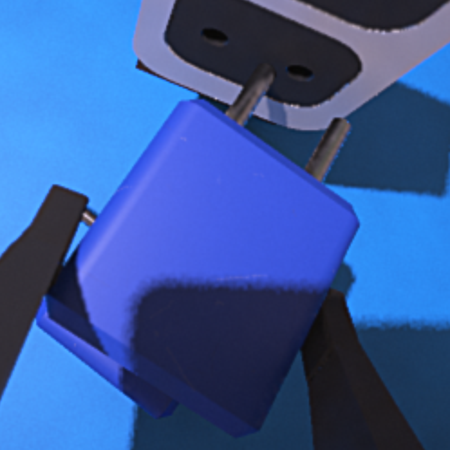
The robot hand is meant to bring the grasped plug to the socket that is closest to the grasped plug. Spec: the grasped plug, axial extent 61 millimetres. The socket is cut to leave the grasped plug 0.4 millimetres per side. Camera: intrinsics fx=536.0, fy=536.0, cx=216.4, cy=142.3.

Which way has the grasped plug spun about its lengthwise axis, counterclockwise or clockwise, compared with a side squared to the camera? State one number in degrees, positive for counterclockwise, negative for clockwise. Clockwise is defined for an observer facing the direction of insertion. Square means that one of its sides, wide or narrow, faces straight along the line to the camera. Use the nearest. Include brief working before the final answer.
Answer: Across its leading end, its midline runs from (260, 62) to (350, 128)
Square to the camera, that would run from (256, 67) to (355, 124)
So it's rolled about 12° clockwise
Answer: -12

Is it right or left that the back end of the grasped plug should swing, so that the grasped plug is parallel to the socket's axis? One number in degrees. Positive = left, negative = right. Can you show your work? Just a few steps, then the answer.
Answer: Leading end at (305, 95)
50 mm back along its center line: (174, 315)
If it were straight, that would be at (236, 345)
The difference has a component of 67.7 px left
At about 5.89 px/mm, that's 67.7 / 5.89 = 11.5 mm
Its back end leans asin(11.5 / 50) = 13° that way, so its leading end points right
Answer: -13

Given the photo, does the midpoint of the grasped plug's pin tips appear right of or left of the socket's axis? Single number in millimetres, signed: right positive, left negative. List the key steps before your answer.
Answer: Leading end at (305, 95), socket at (257, 55)
Gap along the axis ≈ 4.2 mm
Pushed straight in, it lands at (310, 78)
Its miss has a component of 57.5 px right
Scale that way ≈ 4.88 px/mm
Offset = 57.5 / 4.88 = 11.8 mm
Answer: +11.8

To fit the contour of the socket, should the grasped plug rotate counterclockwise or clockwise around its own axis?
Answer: counterclockwise

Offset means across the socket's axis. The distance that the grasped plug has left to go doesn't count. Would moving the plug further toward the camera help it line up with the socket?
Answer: Yes

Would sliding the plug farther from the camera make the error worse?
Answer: Yes

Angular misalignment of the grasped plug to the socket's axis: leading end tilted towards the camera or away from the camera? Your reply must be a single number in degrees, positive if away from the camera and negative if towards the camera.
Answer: +2

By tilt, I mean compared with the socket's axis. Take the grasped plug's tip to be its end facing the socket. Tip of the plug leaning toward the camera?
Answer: No
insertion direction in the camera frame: [0.30, -0.88, 0.36]
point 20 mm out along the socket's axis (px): (229, 142)
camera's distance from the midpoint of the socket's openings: 11.1 cm
